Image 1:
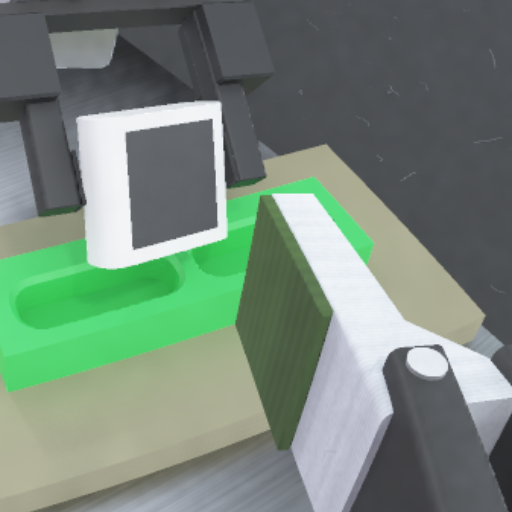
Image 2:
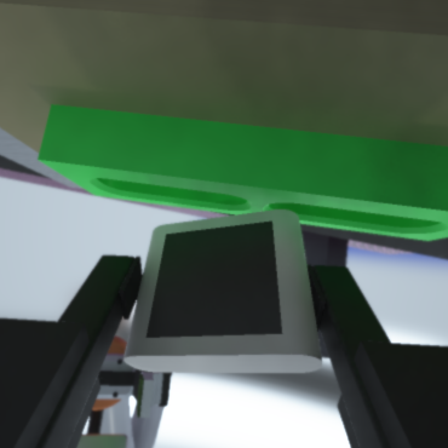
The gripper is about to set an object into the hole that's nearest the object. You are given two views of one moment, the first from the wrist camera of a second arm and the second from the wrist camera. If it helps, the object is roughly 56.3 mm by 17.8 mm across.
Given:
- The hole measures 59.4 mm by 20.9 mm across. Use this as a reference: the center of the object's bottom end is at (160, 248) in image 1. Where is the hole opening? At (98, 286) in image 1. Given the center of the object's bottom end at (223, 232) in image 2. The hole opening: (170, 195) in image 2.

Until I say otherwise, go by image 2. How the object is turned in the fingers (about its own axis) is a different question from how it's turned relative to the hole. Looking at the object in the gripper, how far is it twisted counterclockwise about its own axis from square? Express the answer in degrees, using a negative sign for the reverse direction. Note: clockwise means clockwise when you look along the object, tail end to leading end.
15
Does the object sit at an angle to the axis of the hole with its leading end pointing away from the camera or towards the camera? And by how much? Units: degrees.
away, 30°
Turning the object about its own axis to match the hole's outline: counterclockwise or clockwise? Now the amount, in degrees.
clockwise, 15°
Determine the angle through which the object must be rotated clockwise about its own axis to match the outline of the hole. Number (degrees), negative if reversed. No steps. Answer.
15
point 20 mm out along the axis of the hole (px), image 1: (100, 244)
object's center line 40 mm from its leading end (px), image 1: (153, 132)
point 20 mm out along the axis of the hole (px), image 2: (161, 245)
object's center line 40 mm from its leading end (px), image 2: (218, 336)
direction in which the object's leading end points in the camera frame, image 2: [0.07, -0.78, 0.62]
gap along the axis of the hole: 11.2 mm
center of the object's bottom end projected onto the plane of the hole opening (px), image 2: (227, 203)
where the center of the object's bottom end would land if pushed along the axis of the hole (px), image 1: (158, 271)
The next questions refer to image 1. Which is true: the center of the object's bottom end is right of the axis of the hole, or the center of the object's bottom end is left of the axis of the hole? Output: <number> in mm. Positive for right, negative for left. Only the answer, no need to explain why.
20.4
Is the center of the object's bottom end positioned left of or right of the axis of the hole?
right
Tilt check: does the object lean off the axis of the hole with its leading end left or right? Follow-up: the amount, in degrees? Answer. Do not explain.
right, 7°
